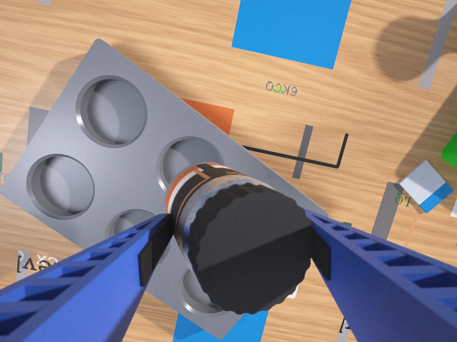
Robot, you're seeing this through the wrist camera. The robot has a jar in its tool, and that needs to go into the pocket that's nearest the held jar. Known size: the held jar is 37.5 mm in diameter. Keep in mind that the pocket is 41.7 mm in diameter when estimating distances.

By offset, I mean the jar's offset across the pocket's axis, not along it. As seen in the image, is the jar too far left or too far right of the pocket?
Too far right
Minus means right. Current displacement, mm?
-13.6 mm
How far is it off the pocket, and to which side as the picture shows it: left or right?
13.6 mm to the right
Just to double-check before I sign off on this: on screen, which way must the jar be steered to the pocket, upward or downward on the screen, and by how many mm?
Upward, 3.6 mm
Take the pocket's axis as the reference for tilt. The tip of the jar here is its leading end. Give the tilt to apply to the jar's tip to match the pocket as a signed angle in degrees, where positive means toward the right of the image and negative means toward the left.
+19.7°
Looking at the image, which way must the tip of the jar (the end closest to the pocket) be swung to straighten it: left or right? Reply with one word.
right
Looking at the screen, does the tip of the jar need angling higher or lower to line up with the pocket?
Higher
